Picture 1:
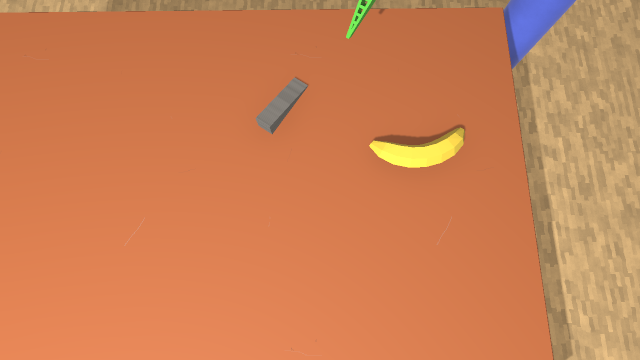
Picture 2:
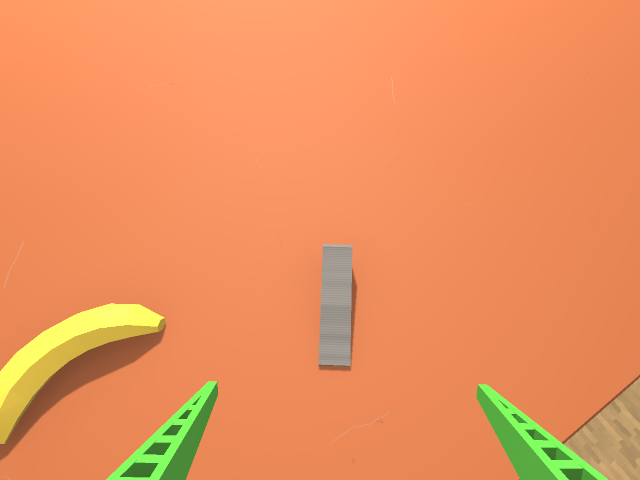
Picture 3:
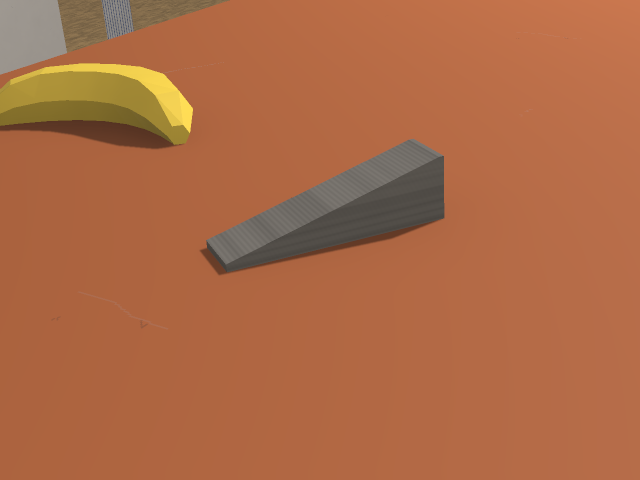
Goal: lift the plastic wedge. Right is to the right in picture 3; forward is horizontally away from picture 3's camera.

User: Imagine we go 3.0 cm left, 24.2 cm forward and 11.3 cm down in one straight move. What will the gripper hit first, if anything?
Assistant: The banana
